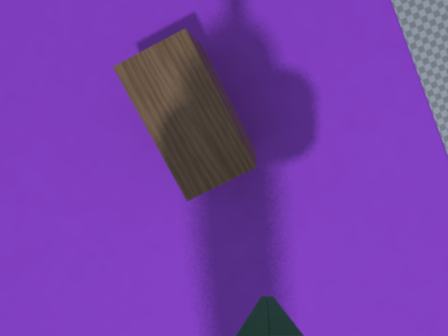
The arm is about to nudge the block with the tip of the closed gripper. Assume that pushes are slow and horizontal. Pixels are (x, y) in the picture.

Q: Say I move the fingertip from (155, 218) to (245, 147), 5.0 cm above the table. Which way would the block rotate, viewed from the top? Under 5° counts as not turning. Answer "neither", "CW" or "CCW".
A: CCW
